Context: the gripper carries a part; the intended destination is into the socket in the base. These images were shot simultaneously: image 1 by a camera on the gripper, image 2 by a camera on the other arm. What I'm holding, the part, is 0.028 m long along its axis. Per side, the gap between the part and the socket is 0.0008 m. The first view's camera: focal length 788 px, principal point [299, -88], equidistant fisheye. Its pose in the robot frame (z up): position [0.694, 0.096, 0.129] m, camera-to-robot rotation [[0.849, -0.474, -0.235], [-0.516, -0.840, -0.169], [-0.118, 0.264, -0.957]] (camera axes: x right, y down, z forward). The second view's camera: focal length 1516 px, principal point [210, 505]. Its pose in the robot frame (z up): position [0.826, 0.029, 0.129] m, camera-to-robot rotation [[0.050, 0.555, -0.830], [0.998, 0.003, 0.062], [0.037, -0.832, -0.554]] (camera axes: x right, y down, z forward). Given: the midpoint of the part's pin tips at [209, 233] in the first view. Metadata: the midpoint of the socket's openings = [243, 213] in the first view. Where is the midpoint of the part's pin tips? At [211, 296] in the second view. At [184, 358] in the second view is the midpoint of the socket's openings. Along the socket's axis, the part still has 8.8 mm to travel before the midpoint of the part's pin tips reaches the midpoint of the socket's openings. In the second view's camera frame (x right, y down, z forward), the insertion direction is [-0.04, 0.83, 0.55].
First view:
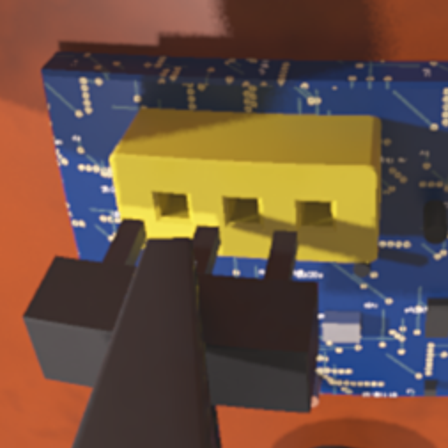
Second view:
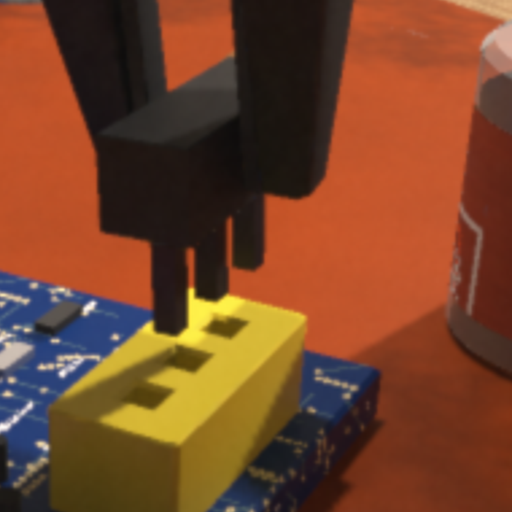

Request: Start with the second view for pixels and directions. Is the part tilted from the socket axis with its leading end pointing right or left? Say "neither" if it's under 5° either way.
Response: neither
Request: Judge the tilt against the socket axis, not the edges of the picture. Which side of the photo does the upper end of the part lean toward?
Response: The left.
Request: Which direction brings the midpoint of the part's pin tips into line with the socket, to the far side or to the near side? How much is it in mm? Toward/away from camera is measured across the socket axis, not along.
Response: near side, 2.4 mm
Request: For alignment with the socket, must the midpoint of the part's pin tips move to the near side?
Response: yes
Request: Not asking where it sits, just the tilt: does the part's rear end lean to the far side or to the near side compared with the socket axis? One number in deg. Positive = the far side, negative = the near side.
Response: +1
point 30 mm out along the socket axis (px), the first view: [203, 341]
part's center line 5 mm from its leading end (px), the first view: [202, 255]
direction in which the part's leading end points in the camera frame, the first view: [0.11, -0.31, 0.94]
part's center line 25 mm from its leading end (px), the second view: [209, 122]
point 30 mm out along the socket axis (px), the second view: [190, 156]
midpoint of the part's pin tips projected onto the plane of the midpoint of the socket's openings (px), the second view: [209, 351]
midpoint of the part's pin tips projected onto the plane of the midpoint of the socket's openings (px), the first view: [220, 201]
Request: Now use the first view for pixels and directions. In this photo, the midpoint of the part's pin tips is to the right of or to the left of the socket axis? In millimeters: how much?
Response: left, 4.1 mm
